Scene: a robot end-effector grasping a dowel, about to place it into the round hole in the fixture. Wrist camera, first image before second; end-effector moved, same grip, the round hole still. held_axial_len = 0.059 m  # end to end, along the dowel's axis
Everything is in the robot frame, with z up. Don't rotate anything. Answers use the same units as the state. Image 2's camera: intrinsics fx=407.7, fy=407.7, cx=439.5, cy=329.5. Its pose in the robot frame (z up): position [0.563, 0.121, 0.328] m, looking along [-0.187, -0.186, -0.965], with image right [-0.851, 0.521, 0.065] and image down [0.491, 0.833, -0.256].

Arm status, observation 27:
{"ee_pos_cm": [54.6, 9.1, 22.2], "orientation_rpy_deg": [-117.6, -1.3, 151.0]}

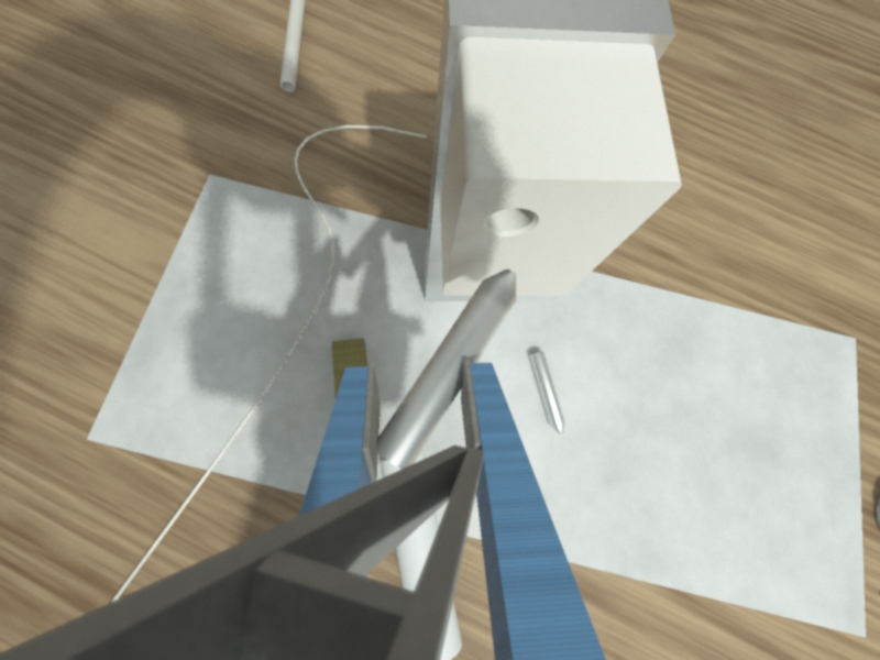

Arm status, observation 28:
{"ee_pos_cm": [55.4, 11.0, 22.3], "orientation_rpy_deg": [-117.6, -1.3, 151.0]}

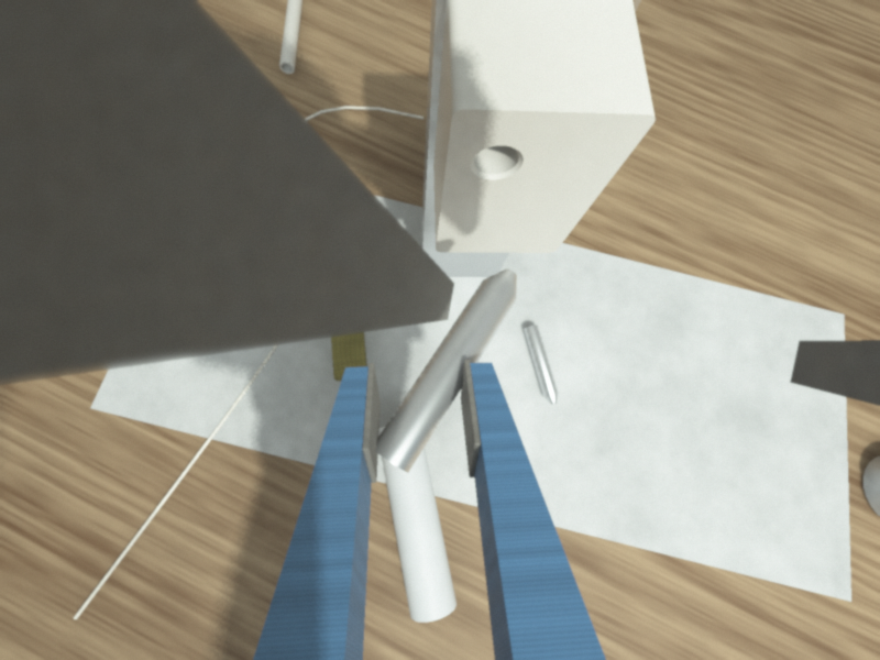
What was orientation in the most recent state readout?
[-117.6, -1.3, 151.0]

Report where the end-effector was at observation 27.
[54.6, 9.1, 22.2]

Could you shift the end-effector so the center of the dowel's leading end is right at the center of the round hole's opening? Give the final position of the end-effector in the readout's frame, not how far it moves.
[53.8, 7.8, 22.3]
